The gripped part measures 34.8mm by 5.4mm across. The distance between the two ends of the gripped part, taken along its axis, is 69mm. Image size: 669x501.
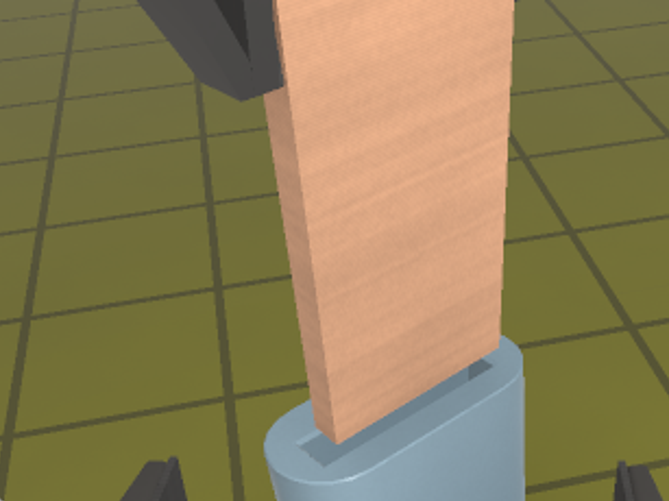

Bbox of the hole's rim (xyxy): [298, 346, 493, 463]
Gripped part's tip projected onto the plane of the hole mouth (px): (413, 403)
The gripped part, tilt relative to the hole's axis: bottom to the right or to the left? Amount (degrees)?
Left, 3°
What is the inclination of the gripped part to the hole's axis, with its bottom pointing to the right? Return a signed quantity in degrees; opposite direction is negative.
-3
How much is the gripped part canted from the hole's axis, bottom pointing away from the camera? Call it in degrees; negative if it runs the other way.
5
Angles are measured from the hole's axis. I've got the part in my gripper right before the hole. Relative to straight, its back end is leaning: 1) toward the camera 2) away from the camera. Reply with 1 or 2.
1
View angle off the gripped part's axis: 48°
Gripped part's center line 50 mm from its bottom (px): (396, 80)
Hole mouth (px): (400, 401)
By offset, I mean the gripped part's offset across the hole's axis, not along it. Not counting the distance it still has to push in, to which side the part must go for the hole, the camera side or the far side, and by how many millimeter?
To the far side, 1 mm.
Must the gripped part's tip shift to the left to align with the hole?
Yes
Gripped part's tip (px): (411, 386)
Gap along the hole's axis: 4 mm
